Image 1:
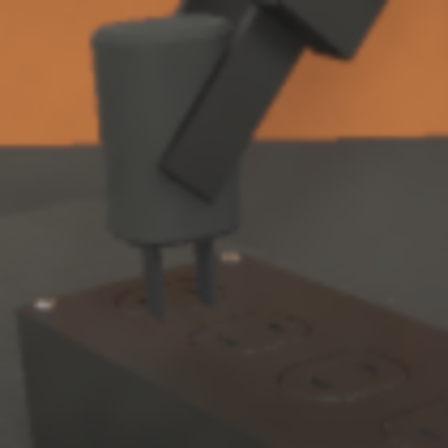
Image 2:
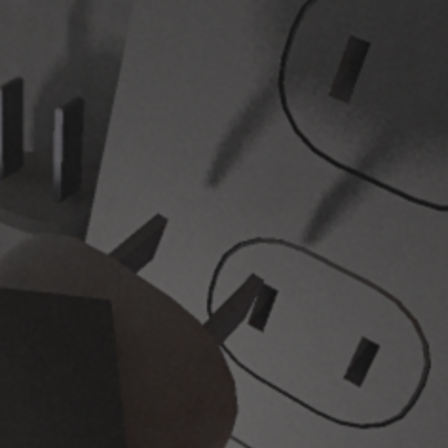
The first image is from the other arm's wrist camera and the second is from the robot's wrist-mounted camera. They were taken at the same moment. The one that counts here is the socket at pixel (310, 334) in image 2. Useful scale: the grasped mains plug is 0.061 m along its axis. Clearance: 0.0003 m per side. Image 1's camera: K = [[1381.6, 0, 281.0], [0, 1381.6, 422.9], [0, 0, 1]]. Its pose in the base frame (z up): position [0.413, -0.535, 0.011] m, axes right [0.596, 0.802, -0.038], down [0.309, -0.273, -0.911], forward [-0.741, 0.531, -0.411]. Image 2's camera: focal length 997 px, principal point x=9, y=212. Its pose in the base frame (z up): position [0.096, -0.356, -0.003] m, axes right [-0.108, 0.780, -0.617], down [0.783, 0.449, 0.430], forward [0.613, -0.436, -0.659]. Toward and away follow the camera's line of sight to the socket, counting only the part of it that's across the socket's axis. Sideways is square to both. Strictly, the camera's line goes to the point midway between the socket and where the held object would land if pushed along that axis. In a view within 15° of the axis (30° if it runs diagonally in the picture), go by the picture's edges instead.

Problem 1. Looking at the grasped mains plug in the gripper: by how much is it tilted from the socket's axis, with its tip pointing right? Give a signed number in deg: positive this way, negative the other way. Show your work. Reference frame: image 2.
Tip at x=203, y=263
10 mm back along its center line: x=157, y=307
If it were straight, that would be at x=157, y=306
The difference has a component of 0.1 px left
At about 9.39 px/mm, that's 0.1 / 9.39 = 0.0 mm
Its back end leans asin(0.0 / 10) = 0° that way
So: 0
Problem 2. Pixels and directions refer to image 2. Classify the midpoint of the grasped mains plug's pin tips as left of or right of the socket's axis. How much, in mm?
14.3 mm left
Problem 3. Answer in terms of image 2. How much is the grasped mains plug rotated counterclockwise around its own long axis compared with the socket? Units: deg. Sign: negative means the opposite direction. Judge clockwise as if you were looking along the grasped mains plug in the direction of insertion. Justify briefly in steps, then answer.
Across its tip, its midline runs from x=152, y=231 to x=256, y=298
Matched to the socket, that would run from x=150, y=235 to x=258, y=294
So it's rolled about 5° clockwise
So: -5
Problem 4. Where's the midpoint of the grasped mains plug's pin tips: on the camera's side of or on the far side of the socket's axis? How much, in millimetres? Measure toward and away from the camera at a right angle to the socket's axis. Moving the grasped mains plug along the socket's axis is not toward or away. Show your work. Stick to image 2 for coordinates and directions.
Image 2: tip at x=203, y=263, socket at x=310, y=334
Image 1: tip at x=182, y=311, socket at x=249, y=333
Let g be the gap along the axis, d the offset away from image 2's camera, and s the offset to the right in image 2
s ≈ -14.3 mm
In image 2 it looks 1.2 mm out along the axis: 0.66 g + 0.75 d + 0.07 s = 1.2
In image 1 it looks 5.4 mm out along the axis: 0.94 g - 0.33 d + 0.1 s = 5.4
Solving: g = 6.3 mm, d = -2.6 mm
So: 2.6 mm to the camera's side
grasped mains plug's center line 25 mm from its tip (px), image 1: x=174, y=200
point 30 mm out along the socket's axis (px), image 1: x=243, y=201
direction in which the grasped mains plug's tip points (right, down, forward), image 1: [0.04, 0.91, 0.41]
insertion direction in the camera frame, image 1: [0.04, 0.91, 0.41]
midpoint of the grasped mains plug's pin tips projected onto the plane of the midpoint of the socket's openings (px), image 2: x=229, y=239
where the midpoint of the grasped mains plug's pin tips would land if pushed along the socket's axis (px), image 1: x=184, y=338
